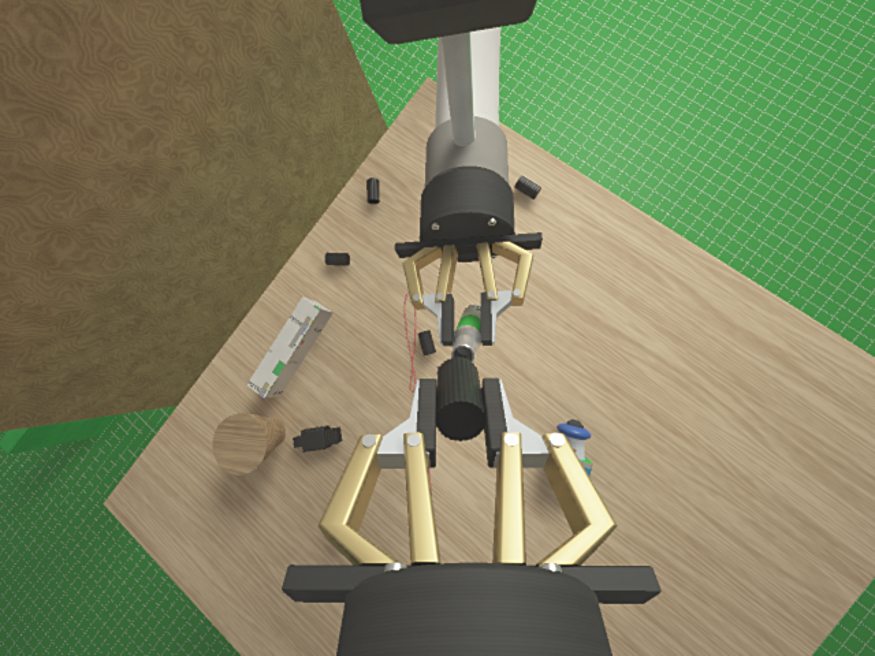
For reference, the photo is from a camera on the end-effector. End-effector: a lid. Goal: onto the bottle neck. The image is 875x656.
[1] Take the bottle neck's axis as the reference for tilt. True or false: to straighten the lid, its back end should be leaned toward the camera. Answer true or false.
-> true
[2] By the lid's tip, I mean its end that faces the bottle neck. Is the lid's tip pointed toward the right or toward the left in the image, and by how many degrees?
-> Toward the left, 10°
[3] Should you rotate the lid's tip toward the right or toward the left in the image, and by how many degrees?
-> Toward the right, 10°
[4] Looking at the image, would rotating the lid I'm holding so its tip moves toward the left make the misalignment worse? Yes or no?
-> Yes
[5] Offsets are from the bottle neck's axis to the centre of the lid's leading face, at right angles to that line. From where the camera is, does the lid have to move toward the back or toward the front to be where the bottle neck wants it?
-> back
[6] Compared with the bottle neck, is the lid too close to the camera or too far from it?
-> Too close
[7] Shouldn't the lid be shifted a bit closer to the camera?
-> No
